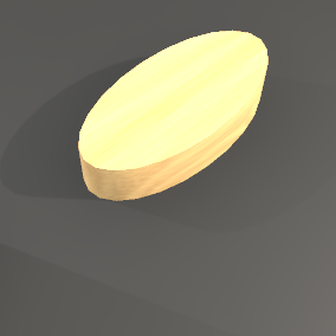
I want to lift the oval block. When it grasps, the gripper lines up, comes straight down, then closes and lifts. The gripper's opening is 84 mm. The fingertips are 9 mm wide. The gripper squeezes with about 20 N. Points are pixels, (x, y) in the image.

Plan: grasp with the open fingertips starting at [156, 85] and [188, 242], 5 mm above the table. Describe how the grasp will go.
A finger hits the oval block on the way in.
